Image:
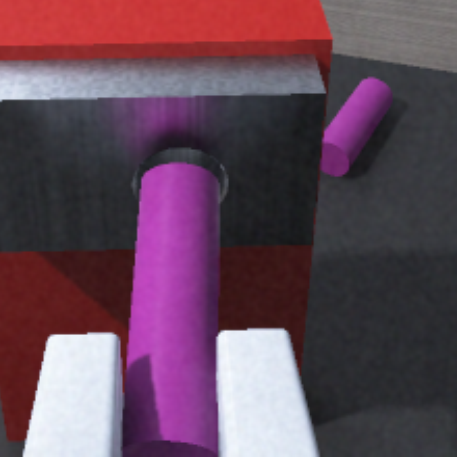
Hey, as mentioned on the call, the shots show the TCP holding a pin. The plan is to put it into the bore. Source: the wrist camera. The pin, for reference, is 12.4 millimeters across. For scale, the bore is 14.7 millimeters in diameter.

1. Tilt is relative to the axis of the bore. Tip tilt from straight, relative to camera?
15° toward the camera.

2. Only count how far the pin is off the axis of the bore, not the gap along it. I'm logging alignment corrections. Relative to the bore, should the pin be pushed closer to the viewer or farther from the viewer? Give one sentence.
It should be pushed farther from the viewer.

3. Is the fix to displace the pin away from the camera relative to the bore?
Yes

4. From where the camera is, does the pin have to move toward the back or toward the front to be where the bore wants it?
back

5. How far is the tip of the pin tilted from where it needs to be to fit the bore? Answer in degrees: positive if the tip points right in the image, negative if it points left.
+4°
